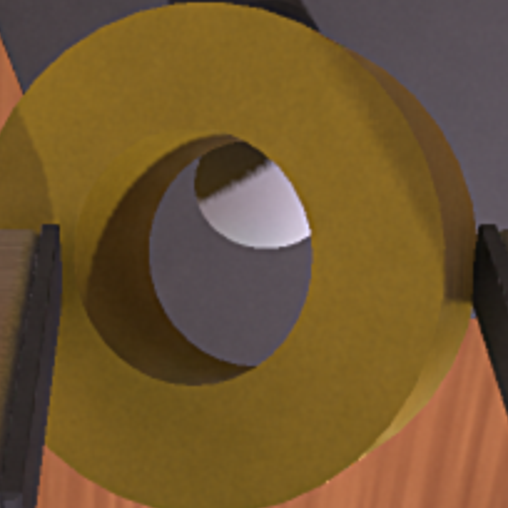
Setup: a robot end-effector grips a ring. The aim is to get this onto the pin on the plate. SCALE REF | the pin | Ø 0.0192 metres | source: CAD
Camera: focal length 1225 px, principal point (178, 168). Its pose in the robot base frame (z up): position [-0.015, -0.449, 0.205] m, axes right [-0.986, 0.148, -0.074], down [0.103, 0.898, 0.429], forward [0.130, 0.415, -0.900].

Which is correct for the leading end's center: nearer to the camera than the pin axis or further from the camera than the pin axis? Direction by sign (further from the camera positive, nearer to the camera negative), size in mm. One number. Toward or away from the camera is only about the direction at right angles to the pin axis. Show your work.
Leading end at (251, 252), pin at (265, 185)
Gap along the axis ≈ 18.9 mm
Pushed straight on, it lands at (254, 183)
Its miss has a component of 1.5 px nearer to the camera
Scale that way ≈ 6.67 px/mm
Offset = 1.5 / 6.67 = 0.2 mm
=> -0.2
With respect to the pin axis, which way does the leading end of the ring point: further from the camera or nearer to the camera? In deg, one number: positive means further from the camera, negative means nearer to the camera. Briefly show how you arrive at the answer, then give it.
Leading end at (251, 252)
20 mm back along its center line: (188, 256)
If it were straight, that would be at (248, 345)
The difference has a component of 70.8 px nearer to the camera
At about 8.1 px/mm, that's 70.8 / 8.1 = 8.7 mm
Its tail end leans asin(8.7 / 20) = 26° that way, so its leading end points further from the camera
=> +26
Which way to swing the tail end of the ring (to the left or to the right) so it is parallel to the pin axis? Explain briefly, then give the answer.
Leading end at (251, 252)
20 mm back along its center line: (188, 256)
If it were straight, that would be at (248, 345)
The difference has a component of 61.8 px to the left
At about 9.46 px/mm, that's 61.8 / 9.46 = 6.5 mm
Its tail end leans asin(6.5 / 20) = 19° that way, so its leading end points to the right
=> Right
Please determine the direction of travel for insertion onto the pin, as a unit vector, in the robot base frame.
[0.00, 0.00, -1.00]
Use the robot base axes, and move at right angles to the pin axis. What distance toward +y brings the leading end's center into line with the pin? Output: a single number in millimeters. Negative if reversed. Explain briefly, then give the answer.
Move to the right ≈ 1.5 mm, along [-0.99, 0.15, 0.00]
Move further from the camera ≈ 0.2 mm, along [0.15, 0.99, 0.00]
y: 1.5 × 0.15 + 0.2 × 0.99 = 0.4 mm
=> +0.4
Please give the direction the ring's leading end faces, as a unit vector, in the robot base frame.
[-0.26, 0.48, -0.84]
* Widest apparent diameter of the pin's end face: 143 px
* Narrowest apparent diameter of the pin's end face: 127 px
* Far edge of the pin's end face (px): (263, 248)
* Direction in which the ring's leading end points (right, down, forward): [0.39, 0.05, 0.92]
